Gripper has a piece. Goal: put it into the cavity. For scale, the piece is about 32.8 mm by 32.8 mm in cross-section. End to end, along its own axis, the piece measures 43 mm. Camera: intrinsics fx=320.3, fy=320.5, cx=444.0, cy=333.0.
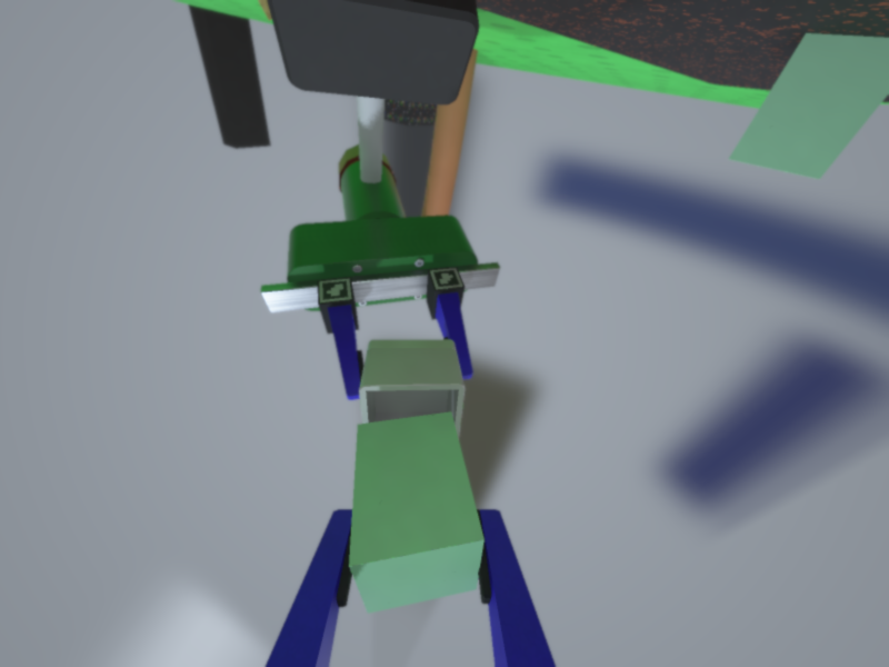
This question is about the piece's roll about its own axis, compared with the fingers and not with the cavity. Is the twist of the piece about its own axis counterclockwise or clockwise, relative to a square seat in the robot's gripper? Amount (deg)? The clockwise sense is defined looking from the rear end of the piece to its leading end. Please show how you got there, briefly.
Across its leading end, its midline runs from (364, 453) to (450, 440)
Square in the fingers, that would run from (363, 451) to (450, 442)
So it's rolled about 4° counterclockwise
So: counterclockwise, 4 deg
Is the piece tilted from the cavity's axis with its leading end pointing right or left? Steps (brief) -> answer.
Leading end at (408, 447)
30 mm back along its center line: (416, 530)
If it were straight, that would be at (408, 528)
The difference has a component of 8.1 px right
At about 3.35 px/mm, that's 8.1 / 3.35 = 2.4 mm
Its rear end leans asin(2.4 / 30) = 5° that way, so its leading end points left
So: left
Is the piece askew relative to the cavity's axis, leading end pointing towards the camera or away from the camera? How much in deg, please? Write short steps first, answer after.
If it were straight, the piece would be seen about 50° from end-on
It's seen about 53° from end-on
Its rear end leans 53 - 50 = 3° away from the camera, so its leading end points towards the camera
So: towards, 3 deg
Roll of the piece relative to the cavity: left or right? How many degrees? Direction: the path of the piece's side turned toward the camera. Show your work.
Across its leading end, its midline runs from (364, 453) to (450, 440)
Matched to the cavity, that would run from (363, 451) to (450, 442)
So it's rolled about 4° left
So: left, 4 deg
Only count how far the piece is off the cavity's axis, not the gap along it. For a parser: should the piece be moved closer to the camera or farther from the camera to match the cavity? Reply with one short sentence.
It should be moved closer to the camera.
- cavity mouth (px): (412, 423)
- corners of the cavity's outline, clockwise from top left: (365, 390), (458, 389), (452, 450), (370, 453)
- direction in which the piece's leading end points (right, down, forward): [-0.17, -0.55, 0.81]
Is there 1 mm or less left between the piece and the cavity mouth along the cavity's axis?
no
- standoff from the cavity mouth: 7.9 mm
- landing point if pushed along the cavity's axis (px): (408, 430)
